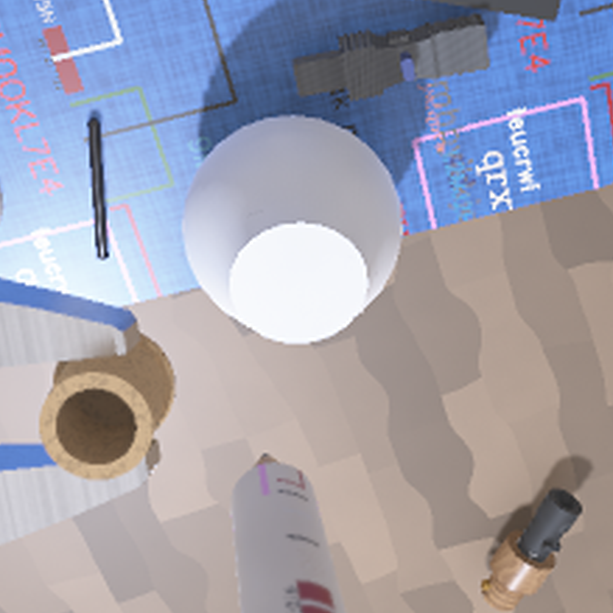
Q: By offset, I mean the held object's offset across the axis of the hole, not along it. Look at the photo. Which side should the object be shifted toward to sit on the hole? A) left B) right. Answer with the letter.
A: A

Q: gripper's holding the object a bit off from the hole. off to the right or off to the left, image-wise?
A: to the right

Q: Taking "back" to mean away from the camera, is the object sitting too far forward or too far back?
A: too far forward

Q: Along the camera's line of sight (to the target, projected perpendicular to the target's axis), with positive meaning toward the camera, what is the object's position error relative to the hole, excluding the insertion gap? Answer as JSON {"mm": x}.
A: {"mm": 11}

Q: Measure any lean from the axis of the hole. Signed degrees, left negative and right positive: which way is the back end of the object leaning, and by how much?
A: +4°

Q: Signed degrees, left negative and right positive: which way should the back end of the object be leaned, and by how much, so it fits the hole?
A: -4°

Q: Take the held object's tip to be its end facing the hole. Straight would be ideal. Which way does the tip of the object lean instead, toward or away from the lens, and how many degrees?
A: Away from the lens, 2°

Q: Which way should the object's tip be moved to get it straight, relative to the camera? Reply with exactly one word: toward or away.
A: toward

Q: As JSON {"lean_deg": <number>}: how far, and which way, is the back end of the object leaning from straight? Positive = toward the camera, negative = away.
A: {"lean_deg": 2}
